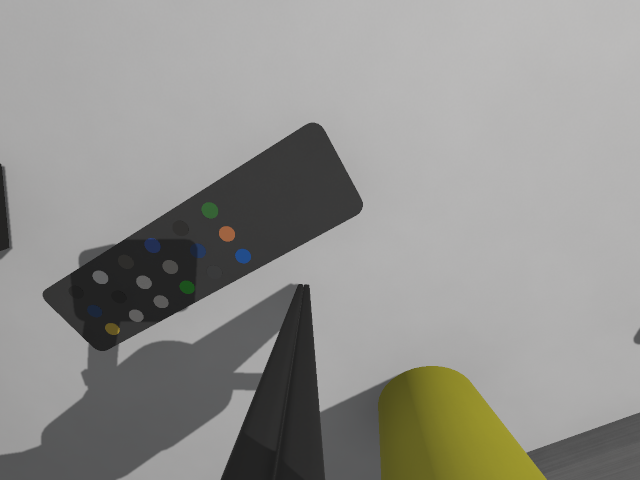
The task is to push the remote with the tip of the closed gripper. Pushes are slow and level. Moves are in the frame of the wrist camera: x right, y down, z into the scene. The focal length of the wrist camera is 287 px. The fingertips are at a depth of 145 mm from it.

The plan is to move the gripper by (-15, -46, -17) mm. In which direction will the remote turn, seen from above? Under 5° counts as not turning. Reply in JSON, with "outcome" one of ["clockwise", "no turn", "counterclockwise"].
{"outcome": "counterclockwise"}

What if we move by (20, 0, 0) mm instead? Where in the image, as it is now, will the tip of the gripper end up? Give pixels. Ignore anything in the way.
(343, 298)
